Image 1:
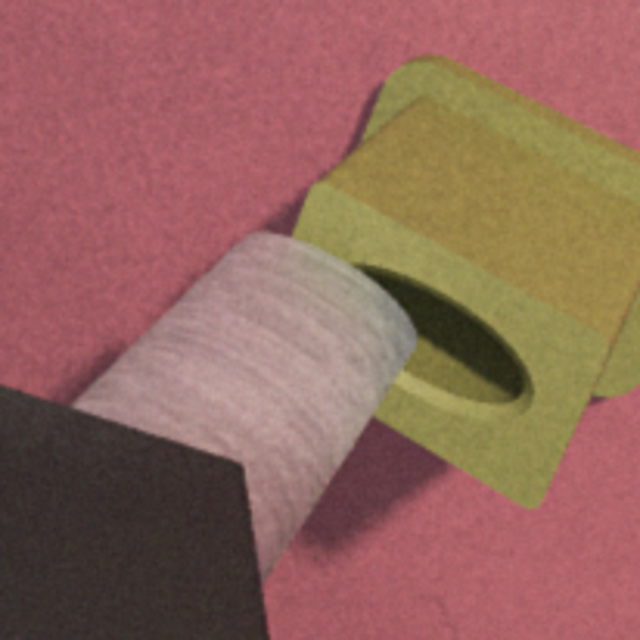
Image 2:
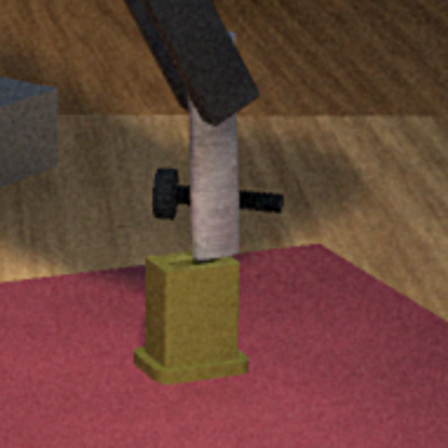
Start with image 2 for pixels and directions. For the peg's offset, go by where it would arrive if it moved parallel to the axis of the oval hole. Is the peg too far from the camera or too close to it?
Too far from the camera, by 2.4 mm.
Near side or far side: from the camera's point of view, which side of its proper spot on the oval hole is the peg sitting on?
Far side
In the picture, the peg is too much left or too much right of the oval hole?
Too much right
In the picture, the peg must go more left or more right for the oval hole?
More left
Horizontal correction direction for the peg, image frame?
left
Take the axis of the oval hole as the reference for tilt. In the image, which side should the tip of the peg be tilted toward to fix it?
Left
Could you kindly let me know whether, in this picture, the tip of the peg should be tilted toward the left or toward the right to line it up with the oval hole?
The tip should be tilted toward the left.
